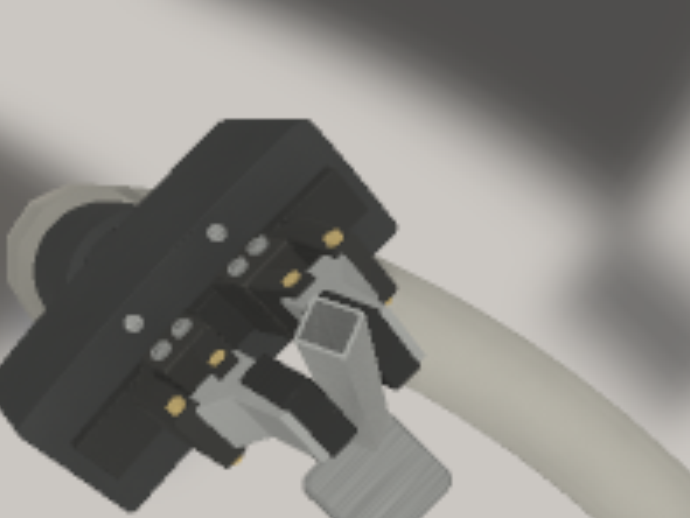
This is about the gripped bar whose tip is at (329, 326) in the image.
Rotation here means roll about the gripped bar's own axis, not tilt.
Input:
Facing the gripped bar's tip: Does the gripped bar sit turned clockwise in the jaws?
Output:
no

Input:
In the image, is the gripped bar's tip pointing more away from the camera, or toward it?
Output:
toward

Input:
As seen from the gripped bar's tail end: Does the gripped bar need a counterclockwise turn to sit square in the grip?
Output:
yes

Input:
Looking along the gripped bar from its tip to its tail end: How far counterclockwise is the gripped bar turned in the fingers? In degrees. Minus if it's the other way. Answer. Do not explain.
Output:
19

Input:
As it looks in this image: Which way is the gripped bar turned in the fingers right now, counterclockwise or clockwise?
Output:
counterclockwise
